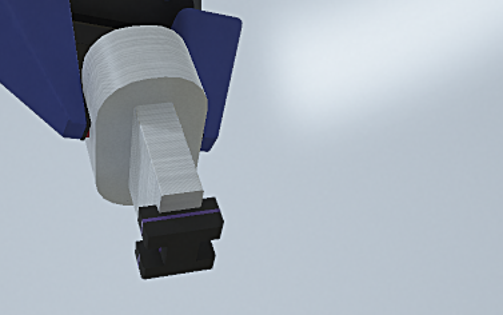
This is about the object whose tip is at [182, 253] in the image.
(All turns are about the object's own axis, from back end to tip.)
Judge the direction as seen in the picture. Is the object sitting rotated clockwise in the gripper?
no
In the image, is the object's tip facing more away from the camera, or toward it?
toward
